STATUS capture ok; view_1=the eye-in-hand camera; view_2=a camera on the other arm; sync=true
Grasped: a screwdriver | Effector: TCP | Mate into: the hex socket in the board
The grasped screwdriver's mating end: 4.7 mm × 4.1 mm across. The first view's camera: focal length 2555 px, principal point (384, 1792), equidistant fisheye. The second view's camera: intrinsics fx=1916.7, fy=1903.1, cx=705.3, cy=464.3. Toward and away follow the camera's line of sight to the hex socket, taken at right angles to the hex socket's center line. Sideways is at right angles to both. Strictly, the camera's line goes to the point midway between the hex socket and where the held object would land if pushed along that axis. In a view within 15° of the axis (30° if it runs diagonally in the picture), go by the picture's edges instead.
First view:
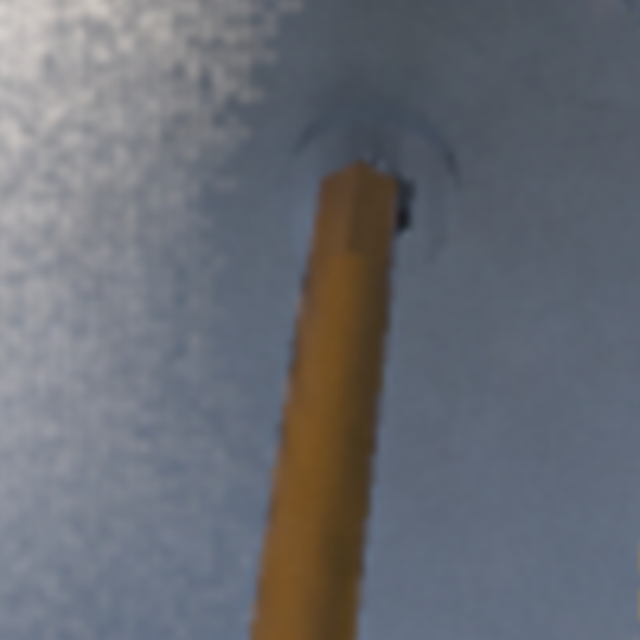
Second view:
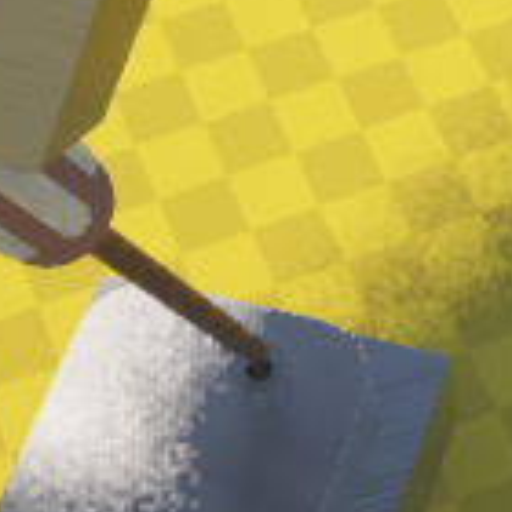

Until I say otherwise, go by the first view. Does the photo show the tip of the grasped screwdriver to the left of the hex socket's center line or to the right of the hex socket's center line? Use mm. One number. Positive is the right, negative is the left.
0

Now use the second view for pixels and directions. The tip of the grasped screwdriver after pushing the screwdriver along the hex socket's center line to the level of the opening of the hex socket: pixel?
(260, 360)

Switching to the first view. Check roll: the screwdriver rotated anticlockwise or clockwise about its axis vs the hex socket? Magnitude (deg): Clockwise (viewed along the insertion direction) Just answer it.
anticlockwise, 1.2 degrees

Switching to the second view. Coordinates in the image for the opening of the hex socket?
(259, 367)

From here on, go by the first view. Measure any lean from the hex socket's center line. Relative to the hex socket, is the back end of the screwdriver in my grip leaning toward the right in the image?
No

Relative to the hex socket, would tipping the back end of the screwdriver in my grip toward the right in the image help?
Yes

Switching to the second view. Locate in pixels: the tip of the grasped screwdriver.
(257, 352)

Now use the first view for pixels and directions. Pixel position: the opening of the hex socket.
(368, 205)

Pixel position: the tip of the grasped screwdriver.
(359, 193)

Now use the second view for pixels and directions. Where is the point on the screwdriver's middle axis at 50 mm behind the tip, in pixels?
(155, 279)

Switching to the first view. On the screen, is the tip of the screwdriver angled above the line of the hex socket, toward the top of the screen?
Yes

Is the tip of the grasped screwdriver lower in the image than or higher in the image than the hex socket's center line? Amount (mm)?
higher, 1 mm

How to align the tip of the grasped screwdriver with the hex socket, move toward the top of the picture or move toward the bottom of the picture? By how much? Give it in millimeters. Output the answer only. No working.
down, 1 mm

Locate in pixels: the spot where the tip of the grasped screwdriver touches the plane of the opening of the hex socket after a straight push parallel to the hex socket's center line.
(361, 182)

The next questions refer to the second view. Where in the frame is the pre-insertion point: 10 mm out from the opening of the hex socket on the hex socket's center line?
(249, 338)

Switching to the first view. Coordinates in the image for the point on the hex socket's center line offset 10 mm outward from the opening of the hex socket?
(363, 247)

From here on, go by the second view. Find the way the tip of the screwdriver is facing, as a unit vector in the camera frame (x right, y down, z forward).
[0.07, 0.16, 0.99]
